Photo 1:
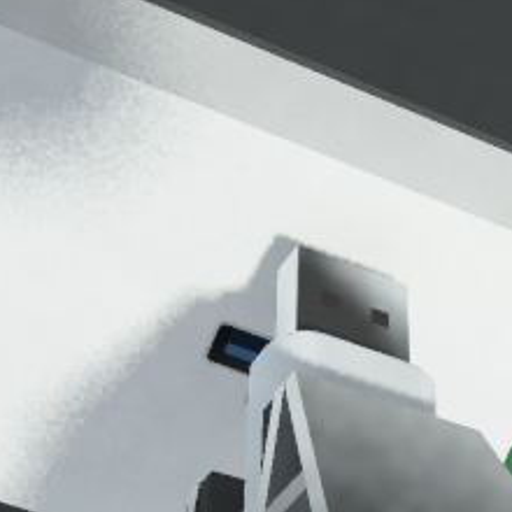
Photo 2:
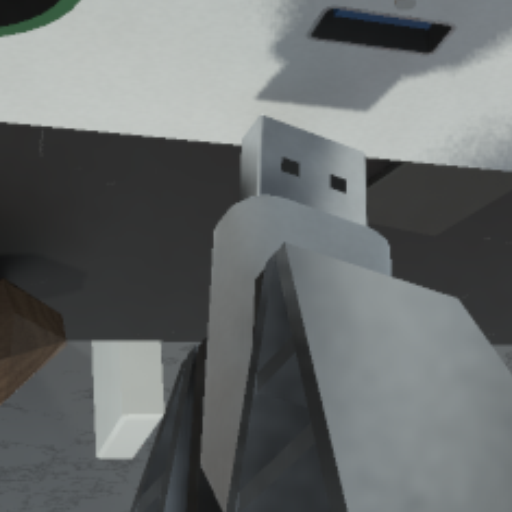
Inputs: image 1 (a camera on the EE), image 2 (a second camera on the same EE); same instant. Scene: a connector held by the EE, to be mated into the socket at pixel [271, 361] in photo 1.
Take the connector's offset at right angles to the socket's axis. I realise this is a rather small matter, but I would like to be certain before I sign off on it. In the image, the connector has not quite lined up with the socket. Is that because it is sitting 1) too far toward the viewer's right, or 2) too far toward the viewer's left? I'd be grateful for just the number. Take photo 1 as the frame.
1
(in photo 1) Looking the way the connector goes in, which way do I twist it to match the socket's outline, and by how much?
Counterclockwise, 8°
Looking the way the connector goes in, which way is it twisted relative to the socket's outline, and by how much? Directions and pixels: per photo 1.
Clockwise, 8°
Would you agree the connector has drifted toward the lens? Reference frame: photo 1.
Yes
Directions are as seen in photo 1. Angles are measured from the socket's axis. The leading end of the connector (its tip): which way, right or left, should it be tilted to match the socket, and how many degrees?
Right, 8°
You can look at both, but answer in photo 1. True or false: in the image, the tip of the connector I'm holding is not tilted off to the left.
False
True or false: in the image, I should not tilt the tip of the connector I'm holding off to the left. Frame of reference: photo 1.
True
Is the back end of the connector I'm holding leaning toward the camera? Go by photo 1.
No.
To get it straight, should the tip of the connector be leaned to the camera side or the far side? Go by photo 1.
Lean it 14° to the far side.
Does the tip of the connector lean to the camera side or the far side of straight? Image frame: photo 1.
It leans to the camera side, by 14°.
